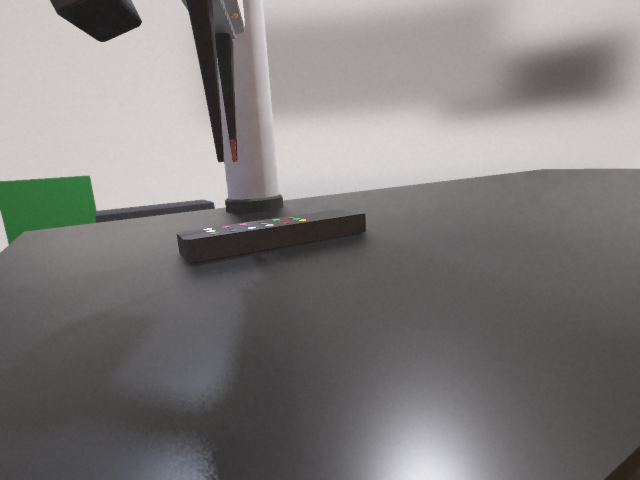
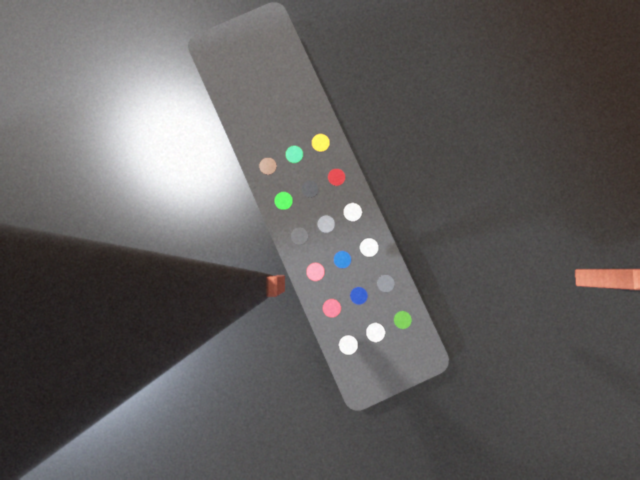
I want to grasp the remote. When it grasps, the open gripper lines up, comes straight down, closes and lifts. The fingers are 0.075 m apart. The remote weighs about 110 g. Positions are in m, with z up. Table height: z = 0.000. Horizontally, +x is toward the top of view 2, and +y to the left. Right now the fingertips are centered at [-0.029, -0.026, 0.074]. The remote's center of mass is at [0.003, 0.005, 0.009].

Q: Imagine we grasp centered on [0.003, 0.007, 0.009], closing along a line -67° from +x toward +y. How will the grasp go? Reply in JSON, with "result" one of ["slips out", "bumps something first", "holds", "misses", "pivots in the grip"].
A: {"result": "holds"}
